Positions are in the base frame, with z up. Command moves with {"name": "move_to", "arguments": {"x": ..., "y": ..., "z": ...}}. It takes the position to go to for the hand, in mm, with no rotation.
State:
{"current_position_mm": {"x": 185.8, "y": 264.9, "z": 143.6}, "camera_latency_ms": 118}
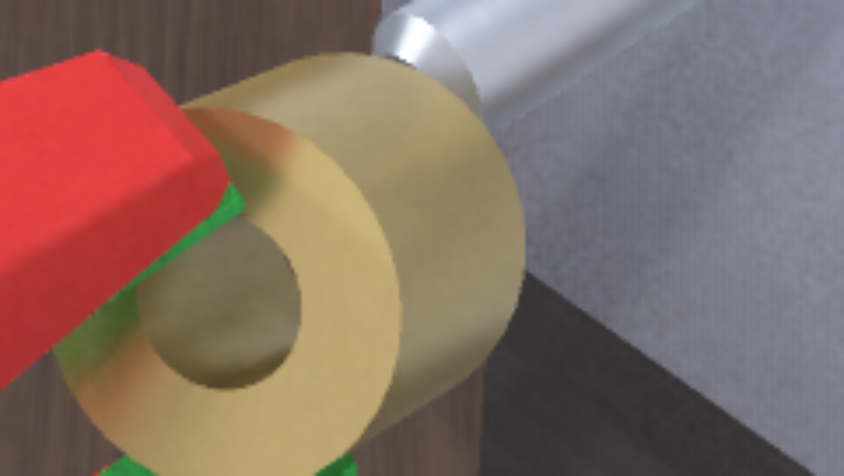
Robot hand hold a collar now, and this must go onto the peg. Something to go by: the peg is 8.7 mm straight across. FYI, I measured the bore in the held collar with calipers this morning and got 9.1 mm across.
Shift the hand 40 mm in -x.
{"name": "move_to", "arguments": {"x": 145.8, "y": 264.9, "z": 143.6}}
